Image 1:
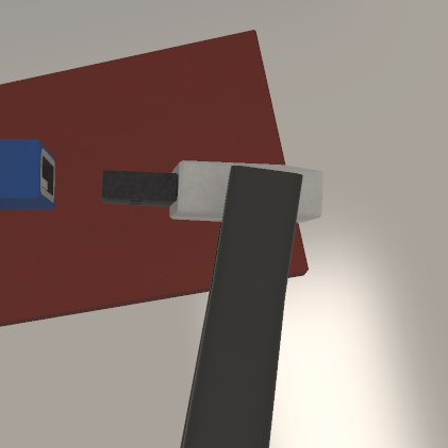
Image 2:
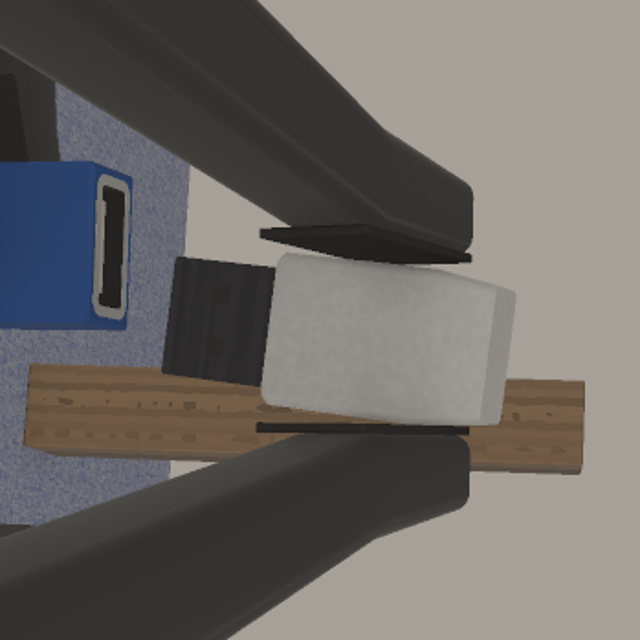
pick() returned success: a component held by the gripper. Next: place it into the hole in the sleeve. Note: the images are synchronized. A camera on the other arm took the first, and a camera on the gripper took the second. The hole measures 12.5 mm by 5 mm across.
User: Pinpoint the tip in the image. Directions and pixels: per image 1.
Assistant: (102, 187)
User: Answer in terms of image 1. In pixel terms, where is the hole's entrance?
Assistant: (47, 176)
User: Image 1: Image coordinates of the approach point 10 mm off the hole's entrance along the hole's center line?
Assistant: (109, 176)
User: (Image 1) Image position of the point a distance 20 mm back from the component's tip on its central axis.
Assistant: (223, 193)
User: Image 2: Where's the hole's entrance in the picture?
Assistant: (111, 247)
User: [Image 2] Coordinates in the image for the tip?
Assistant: (177, 316)
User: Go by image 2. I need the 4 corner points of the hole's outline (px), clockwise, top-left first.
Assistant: (102, 183), (125, 192), (120, 309), (97, 305)
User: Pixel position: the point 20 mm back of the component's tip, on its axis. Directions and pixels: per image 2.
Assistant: (359, 339)
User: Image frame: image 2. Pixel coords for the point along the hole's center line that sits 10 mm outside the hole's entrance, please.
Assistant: (200, 247)
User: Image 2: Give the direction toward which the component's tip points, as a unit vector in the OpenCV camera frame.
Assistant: [-0.95, -0.13, 0.29]
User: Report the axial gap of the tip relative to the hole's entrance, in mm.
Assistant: 8
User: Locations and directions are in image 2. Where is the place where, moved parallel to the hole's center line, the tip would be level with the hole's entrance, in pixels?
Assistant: (105, 315)
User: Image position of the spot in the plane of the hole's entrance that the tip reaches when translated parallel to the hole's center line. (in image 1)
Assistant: (54, 187)
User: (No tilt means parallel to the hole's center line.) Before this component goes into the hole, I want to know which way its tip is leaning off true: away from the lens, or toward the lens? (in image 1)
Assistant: Toward the lens
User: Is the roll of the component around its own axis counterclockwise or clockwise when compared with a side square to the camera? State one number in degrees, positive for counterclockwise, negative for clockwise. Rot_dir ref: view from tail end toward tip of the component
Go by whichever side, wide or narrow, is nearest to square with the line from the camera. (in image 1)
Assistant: -6.0
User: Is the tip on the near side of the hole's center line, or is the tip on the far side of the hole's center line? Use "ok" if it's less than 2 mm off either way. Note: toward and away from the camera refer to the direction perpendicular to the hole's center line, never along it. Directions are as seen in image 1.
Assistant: Far side
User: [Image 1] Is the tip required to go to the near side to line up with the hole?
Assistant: Yes
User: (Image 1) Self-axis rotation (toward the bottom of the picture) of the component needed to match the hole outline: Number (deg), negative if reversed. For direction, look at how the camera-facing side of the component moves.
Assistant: -1.4
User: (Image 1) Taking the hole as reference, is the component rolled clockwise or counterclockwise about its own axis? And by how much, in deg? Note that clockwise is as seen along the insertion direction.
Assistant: 1.4 degrees counterclockwise
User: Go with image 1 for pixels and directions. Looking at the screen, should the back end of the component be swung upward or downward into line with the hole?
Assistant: upward
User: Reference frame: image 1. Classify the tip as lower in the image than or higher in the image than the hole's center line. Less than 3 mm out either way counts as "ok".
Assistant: ok
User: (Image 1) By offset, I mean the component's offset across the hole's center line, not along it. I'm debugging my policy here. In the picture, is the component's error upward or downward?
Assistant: Downward
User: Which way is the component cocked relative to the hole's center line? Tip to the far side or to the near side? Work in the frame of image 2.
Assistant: Far side
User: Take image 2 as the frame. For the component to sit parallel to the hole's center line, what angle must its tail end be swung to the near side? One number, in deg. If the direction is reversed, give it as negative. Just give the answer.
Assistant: -2.3
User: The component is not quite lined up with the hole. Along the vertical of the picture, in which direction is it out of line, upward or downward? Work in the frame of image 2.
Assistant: Downward
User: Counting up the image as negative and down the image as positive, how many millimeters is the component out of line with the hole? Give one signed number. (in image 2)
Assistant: +7 mm
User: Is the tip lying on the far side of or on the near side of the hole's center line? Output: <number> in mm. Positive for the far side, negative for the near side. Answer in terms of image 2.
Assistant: -2
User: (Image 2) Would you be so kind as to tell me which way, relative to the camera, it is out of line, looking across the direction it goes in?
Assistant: Toward the camera
